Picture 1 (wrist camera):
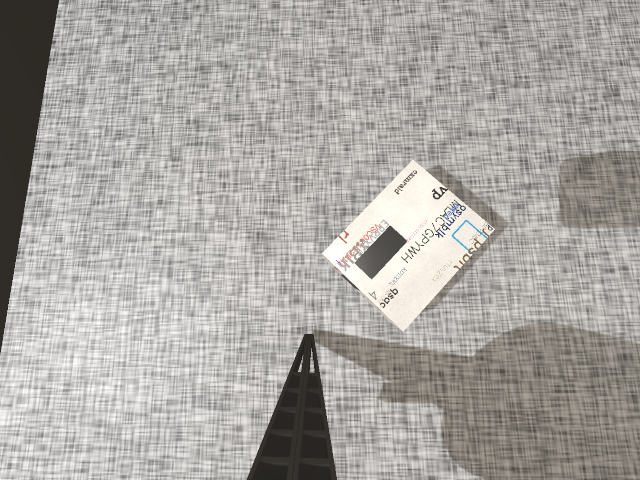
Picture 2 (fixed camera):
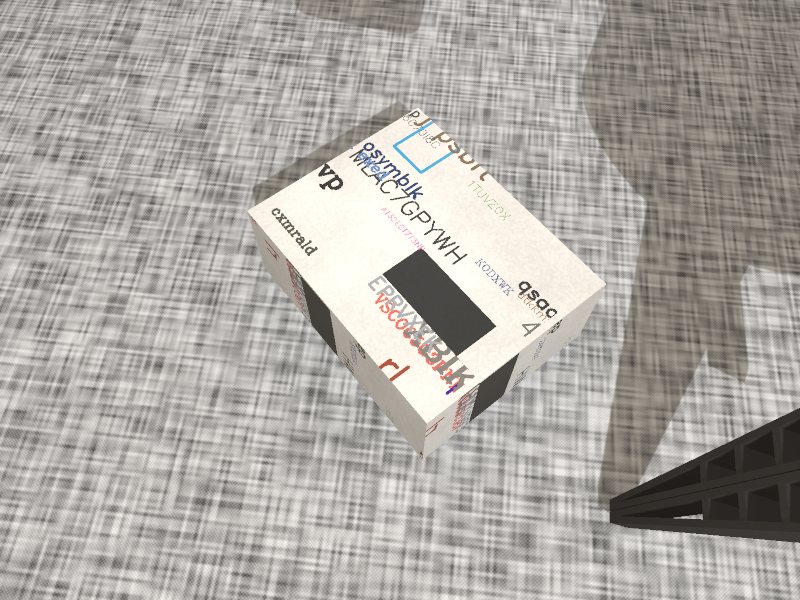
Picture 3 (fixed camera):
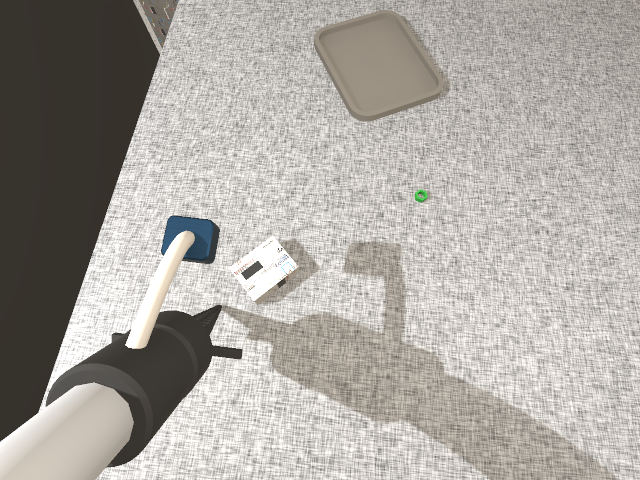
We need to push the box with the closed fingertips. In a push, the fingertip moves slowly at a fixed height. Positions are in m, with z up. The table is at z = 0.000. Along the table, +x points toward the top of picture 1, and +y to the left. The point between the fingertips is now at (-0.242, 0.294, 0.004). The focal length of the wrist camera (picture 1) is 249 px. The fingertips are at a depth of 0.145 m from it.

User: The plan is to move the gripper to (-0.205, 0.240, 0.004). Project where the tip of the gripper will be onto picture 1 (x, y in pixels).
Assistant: (398, 275)

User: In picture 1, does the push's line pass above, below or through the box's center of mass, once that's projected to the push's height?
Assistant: Below it

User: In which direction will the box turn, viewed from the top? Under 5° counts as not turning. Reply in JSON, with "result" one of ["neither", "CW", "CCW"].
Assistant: {"result": "CCW"}
